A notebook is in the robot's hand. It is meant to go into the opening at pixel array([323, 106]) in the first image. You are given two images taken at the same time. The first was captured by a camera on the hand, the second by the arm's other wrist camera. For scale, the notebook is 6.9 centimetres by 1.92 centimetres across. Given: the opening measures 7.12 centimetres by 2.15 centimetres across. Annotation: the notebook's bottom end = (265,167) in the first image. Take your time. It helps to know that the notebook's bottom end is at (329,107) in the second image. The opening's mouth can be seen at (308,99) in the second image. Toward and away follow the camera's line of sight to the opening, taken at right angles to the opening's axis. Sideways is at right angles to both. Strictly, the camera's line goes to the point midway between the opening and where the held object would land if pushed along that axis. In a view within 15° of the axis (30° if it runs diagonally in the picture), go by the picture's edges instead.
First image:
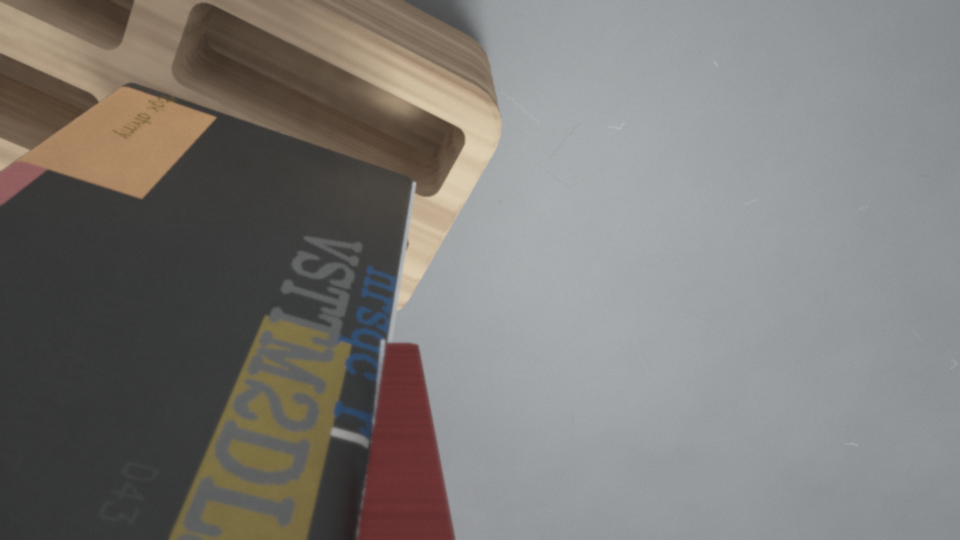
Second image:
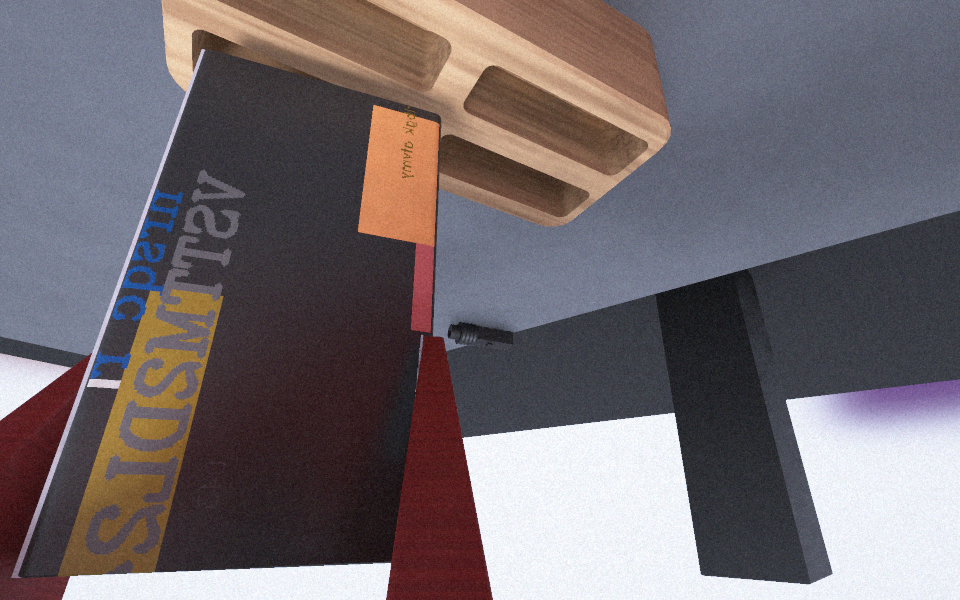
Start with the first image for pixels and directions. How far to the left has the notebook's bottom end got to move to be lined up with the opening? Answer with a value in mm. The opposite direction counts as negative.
-6.4

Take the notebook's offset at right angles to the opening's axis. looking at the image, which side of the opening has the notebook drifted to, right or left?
left

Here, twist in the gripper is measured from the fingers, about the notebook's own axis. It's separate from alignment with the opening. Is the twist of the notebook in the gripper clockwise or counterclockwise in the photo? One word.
clockwise

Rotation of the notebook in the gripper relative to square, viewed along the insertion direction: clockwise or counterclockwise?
Clockwise

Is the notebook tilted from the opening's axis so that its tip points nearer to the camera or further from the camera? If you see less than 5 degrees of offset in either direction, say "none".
none

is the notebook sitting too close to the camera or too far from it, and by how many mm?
too far from the camera, 14.6 mm

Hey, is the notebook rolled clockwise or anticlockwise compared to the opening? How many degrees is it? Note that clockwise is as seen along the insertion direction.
Anticlockwise, 8 degrees

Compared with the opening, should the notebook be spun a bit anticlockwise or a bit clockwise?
clockwise

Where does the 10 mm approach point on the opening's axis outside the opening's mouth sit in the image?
(317,120)

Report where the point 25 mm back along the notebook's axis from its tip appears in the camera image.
(238,211)

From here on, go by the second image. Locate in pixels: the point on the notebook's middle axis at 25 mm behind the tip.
(318,170)

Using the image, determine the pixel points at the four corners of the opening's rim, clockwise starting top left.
(191,24), (415,118), (395,156), (192,79)

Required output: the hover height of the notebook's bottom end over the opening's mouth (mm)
14.3 mm

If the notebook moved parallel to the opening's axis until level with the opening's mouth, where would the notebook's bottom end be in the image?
(337,76)

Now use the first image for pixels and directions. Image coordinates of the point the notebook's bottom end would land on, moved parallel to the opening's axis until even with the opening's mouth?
(276,145)
